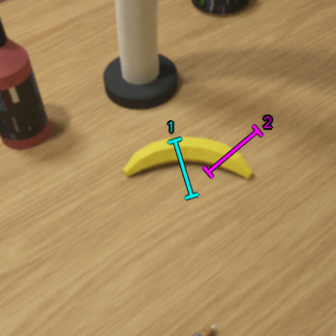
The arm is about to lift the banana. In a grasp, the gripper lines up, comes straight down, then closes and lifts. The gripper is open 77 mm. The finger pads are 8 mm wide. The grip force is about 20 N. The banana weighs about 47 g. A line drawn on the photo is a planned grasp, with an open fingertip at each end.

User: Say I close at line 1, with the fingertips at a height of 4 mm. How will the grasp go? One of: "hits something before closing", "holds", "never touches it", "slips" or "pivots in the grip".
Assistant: holds
